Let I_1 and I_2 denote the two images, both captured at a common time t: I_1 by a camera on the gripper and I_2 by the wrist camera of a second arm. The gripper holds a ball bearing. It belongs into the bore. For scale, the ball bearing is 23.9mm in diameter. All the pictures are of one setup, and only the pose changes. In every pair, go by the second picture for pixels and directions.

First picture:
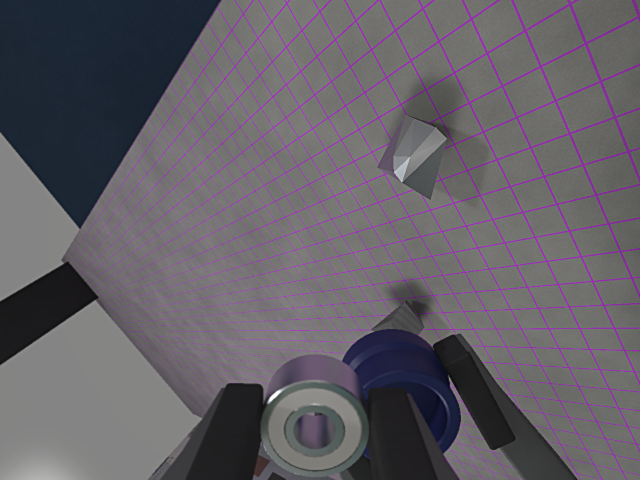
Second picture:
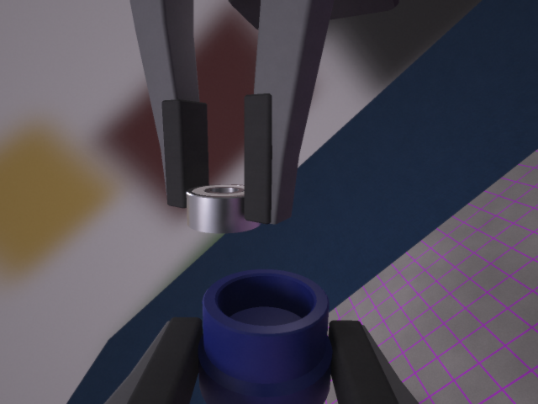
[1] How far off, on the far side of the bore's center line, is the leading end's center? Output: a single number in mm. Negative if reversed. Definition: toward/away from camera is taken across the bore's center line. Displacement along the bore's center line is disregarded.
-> 26.4
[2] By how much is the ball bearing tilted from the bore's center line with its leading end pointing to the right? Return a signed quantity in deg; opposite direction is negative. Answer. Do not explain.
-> 0.0
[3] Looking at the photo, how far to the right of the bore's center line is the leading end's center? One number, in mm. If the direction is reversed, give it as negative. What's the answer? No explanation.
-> -11.6
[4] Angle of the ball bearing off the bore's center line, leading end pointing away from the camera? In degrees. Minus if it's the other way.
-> 0.0
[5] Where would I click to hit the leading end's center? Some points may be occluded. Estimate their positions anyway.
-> (224, 222)

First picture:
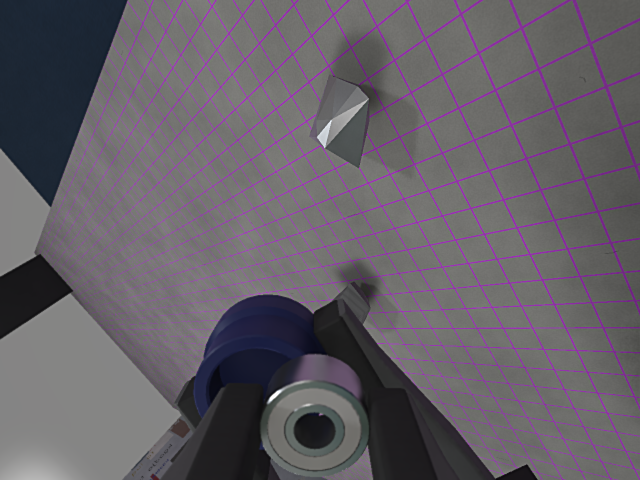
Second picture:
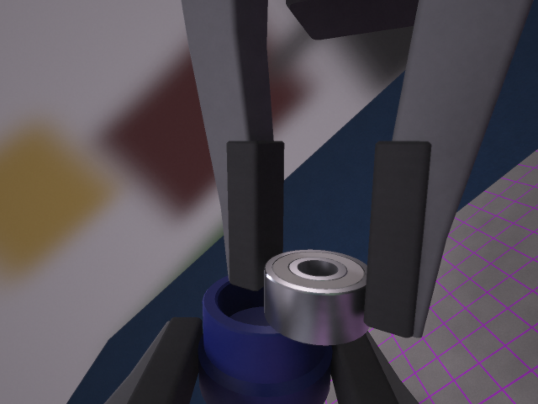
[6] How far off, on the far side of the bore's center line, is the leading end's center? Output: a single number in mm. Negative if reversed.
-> -6.7
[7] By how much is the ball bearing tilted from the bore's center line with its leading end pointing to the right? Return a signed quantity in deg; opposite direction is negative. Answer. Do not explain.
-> 0.7
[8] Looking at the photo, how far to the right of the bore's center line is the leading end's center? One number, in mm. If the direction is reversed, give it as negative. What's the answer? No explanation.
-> 12.2
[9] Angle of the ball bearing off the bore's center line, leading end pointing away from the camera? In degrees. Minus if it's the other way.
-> -1.2
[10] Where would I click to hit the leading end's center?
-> (315, 311)

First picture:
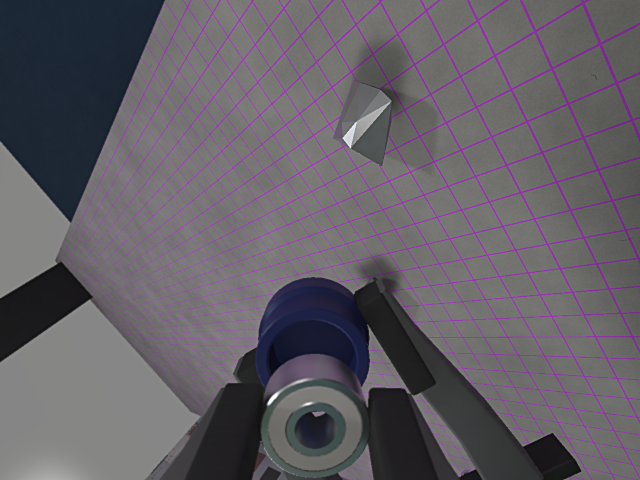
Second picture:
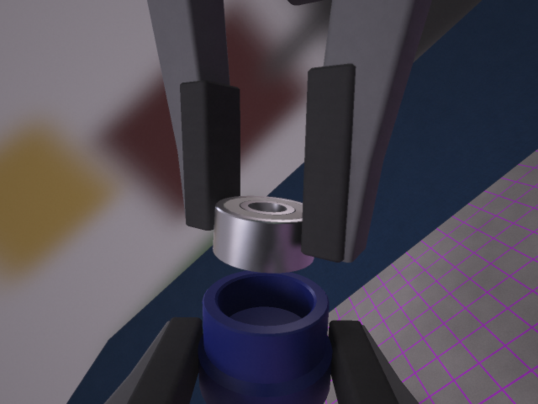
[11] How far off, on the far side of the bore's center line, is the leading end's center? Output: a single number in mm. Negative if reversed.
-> -2.3
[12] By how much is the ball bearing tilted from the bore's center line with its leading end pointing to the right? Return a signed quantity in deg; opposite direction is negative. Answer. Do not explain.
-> -4.3
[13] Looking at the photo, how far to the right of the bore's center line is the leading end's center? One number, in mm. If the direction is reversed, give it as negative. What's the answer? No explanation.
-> -0.7
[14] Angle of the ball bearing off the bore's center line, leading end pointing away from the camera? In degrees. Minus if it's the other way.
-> 0.4
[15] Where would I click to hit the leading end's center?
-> (263, 250)
